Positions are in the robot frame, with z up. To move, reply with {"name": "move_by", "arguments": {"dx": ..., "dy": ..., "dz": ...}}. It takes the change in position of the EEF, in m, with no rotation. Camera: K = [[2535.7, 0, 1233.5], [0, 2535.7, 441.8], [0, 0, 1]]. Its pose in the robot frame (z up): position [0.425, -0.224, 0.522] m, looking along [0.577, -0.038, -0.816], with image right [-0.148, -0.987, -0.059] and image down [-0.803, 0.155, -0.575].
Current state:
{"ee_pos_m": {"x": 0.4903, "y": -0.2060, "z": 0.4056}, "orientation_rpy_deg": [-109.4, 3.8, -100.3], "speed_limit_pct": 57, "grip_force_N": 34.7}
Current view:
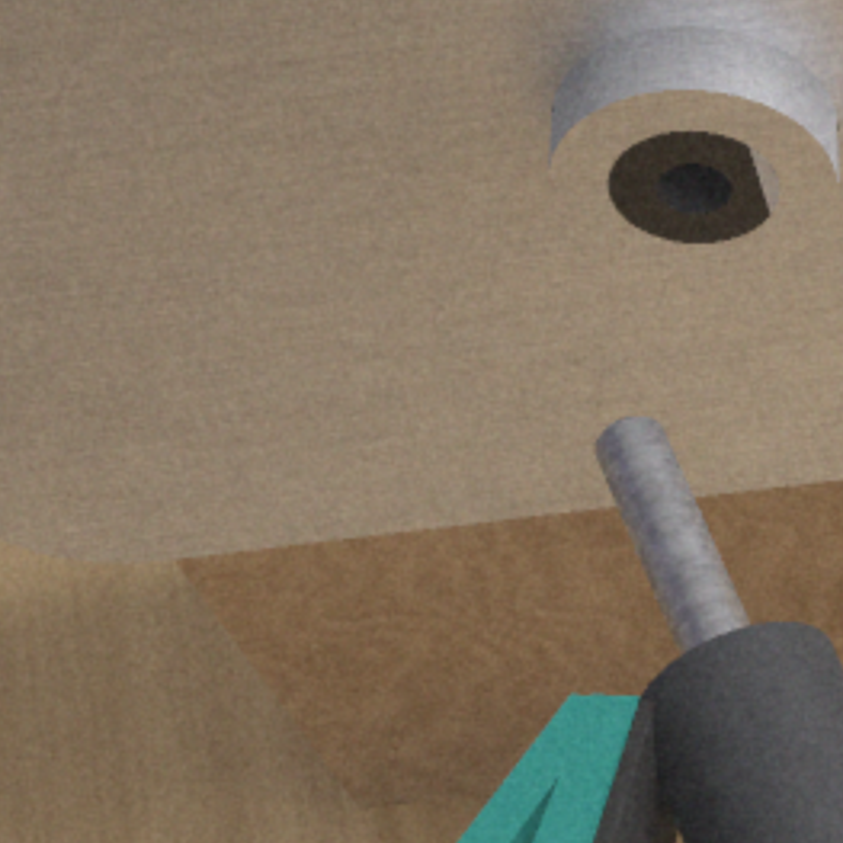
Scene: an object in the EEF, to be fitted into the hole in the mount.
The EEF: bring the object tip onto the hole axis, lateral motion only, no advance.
{"name": "move_by", "arguments": {"dx": -0.0001, "dy": -0.0022, "dz": -0.0054}}
